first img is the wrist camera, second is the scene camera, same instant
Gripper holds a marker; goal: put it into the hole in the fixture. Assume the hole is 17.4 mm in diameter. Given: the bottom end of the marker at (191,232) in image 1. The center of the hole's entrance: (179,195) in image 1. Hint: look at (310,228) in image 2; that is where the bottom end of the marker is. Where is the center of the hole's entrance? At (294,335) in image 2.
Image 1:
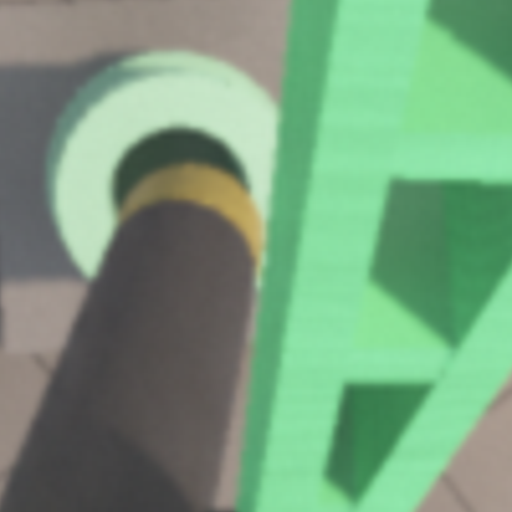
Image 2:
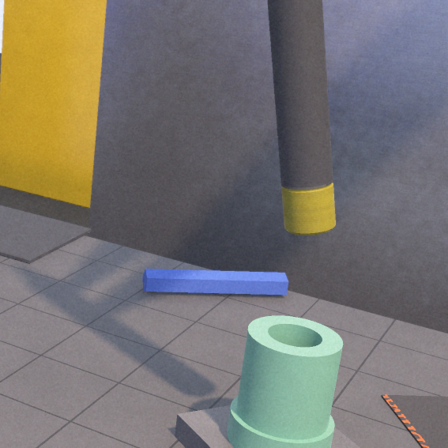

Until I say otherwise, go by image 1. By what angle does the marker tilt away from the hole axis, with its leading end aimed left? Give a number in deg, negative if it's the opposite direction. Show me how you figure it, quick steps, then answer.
Leading end at (191,232)
50 mm back along its center line: (143,391)
If it were straight, that would be at (215,294)
The difference has a component of 70.6 px left
At about 11.9 px/mm, that's 70.6 / 11.9 = 5.9 mm
Its tail end leans asin(5.9 / 50) = 7° that way, so its leading end points right
So: -7
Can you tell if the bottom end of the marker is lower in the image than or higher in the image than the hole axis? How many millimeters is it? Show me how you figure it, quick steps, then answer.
Leading end at (191,232), hole at (179,195)
Gap along the axis ≈ 36.8 mm
Pushed straight in, it lands at (179,201)
Its miss has a component of 6.1 px down in the image
Scale that way ≈ 8.02 px/mm
Offset = 6.1 / 8.02 = 0.8 mm
So: 0.8 mm lower
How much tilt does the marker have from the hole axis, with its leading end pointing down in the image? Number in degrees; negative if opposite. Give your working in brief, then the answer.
Leading end at (191,232)
50 mm back along its center line: (143,391)
If it were straight, that would be at (215,294)
The difference has a component of 99.3 px down in the image
At about 11.65 px/mm, that's 99.3 / 11.65 = 8.5 mm
Its tail end leans asin(8.5 / 50) = 10° that way, so its leading end points up in the image
So: -10
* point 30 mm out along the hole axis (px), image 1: (189,219)
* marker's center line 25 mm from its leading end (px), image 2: (304,150)
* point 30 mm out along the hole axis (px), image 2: (308,249)
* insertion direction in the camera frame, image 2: [-0.06, 0.94, 0.32]
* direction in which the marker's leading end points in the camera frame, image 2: [0.14, 0.95, 0.26]
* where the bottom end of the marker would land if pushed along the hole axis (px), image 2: (292,335)
